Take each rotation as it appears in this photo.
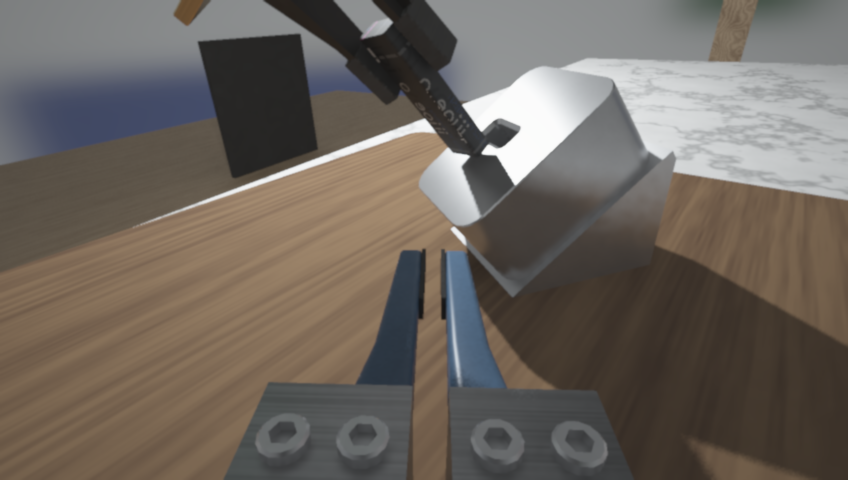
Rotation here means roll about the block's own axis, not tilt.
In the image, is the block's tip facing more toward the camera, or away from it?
away

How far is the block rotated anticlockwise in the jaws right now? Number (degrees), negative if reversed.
-30

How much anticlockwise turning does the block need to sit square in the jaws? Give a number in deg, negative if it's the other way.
+30
